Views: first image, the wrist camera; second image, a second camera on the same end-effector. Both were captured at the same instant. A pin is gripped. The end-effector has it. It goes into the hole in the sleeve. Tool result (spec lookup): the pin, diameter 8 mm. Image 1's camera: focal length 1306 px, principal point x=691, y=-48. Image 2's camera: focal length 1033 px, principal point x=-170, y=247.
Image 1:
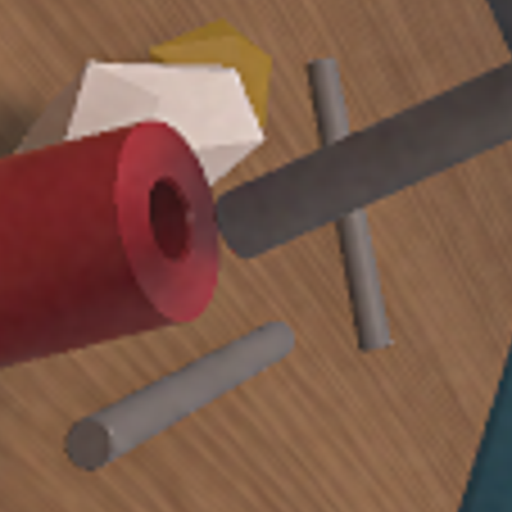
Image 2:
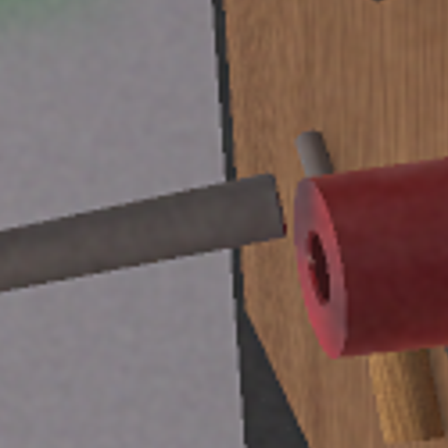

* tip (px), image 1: x=233, y=227
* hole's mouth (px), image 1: x=171, y=219
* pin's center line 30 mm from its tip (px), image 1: x=477, y=115
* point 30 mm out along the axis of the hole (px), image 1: x=444, y=149
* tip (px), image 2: x=280, y=204
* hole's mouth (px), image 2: x=317, y=267
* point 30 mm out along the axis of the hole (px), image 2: x=57, y=300
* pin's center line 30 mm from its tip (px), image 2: x=30, y=255
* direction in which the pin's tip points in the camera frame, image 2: [0.91, -0.20, -0.37]
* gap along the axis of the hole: 3.0 mm
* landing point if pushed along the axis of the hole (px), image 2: x=307, y=200
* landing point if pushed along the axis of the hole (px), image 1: x=208, y=233
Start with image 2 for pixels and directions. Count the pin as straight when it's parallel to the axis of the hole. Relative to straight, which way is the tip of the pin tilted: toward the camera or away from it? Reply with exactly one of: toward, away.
toward
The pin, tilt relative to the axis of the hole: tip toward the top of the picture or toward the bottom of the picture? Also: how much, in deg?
up, 4°
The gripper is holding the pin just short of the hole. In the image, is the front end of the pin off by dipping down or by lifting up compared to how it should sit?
up
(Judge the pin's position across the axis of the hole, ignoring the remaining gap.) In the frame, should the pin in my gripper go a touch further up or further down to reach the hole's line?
down
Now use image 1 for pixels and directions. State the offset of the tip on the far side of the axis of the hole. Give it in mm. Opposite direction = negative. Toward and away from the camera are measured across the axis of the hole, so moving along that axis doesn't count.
7.6
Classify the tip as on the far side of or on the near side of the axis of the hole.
far side
